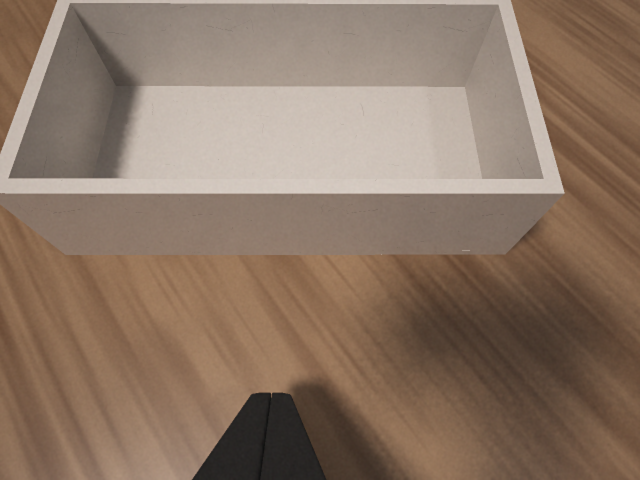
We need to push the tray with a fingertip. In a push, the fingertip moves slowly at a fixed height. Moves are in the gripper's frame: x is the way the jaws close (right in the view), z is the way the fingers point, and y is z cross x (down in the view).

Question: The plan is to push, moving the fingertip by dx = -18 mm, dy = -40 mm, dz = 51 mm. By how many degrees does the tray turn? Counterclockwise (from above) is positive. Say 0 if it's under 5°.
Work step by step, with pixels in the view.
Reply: The push goes from [271, 398] to [219, 154].
In the view, it goes mostly up.
The center of mass is at [286, 136]. Projected to the push's height, it's at [285, 117].
The push's line passes left of the center of mass.
Pushing up, left of the center of mass, turns it clockwise.
Answer: -14
